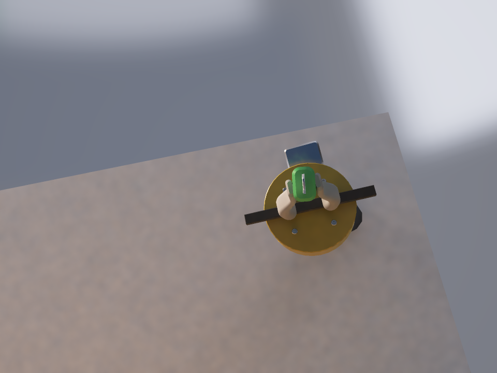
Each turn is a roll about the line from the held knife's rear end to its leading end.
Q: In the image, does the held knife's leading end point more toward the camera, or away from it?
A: toward
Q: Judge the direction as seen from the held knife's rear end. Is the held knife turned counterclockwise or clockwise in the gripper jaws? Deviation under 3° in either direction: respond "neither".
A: counterclockwise
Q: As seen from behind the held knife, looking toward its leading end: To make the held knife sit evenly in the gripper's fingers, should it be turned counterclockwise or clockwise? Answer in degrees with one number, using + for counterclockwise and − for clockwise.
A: -9
